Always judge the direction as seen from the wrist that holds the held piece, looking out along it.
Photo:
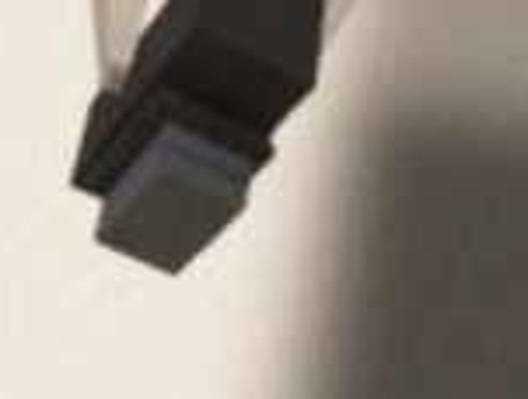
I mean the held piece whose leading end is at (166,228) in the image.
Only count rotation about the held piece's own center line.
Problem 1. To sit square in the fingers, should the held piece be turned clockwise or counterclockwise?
clockwise
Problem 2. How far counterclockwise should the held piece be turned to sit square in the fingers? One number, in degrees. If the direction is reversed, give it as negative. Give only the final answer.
-11
